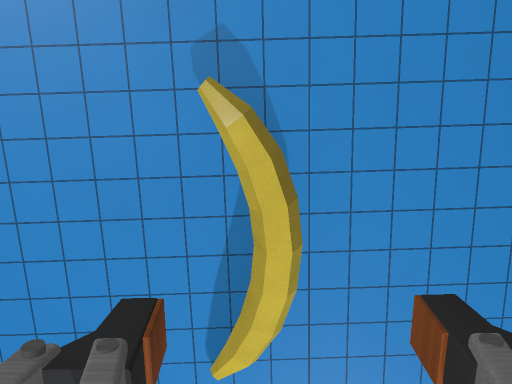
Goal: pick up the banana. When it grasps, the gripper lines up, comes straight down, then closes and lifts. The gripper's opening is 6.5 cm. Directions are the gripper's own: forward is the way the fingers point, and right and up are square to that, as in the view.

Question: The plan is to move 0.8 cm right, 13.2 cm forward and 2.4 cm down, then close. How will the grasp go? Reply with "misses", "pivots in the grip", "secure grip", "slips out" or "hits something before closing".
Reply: secure grip

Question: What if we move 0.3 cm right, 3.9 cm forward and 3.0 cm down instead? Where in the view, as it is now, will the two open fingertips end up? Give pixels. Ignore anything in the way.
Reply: (198, 339) and (377, 337)

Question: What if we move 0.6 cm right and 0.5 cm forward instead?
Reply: (189, 312) and (425, 309)

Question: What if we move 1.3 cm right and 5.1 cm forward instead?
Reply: (224, 248) and (398, 246)

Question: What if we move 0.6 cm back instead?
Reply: (159, 336) and (418, 332)

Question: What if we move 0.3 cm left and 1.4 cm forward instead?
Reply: (163, 296) and (384, 294)

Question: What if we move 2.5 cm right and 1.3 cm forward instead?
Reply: (260, 297) and (481, 294)
